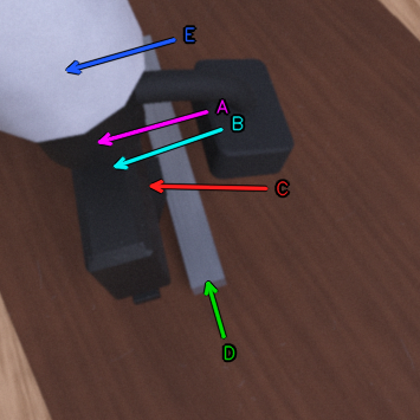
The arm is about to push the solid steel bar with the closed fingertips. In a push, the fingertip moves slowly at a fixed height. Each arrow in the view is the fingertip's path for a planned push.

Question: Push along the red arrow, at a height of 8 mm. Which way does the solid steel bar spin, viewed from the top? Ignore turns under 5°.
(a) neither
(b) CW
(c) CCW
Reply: b
